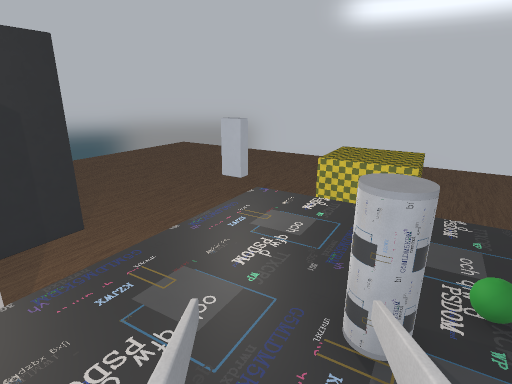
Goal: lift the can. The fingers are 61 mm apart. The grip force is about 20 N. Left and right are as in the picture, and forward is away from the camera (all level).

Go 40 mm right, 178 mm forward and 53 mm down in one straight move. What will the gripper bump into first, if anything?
The can
